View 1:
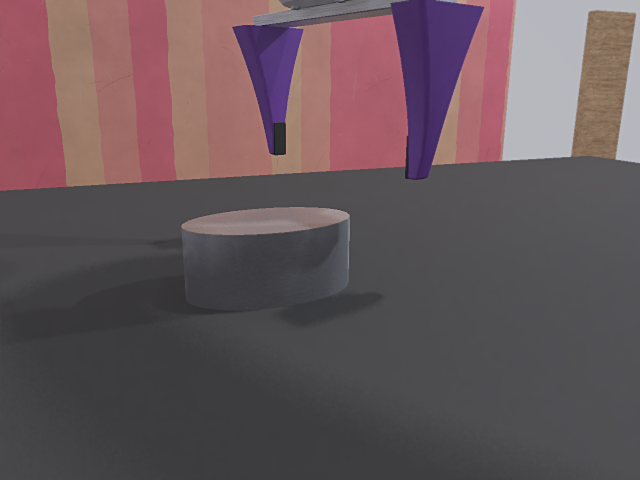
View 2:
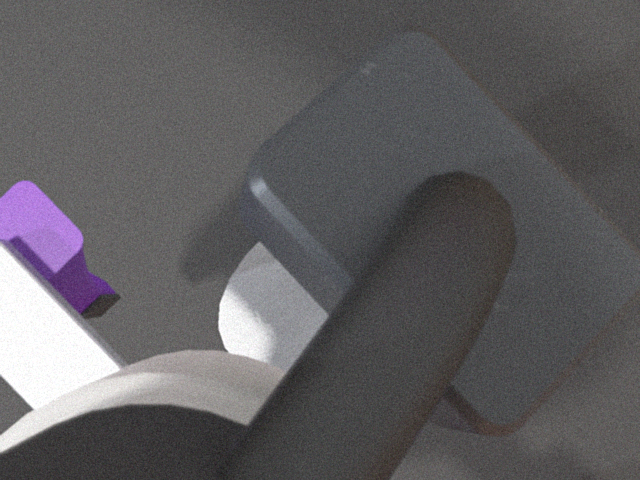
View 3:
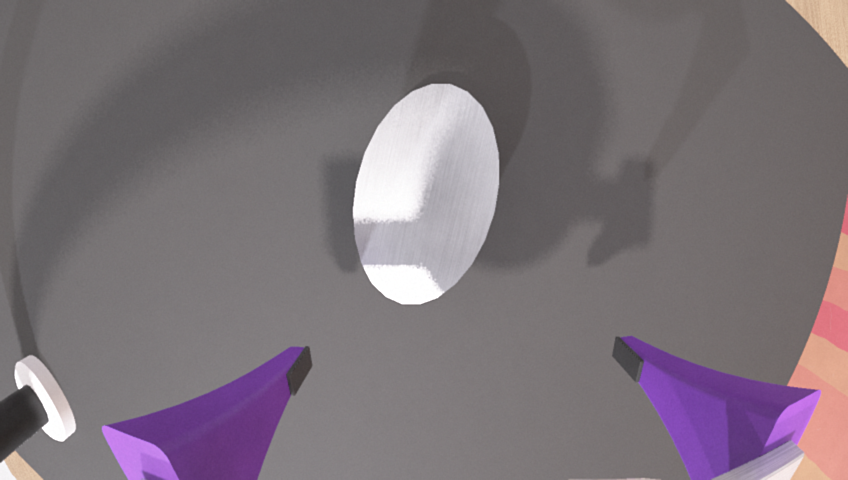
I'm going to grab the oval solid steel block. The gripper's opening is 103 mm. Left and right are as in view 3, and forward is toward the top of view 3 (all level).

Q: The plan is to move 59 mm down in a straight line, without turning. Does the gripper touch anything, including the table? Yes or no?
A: Yes
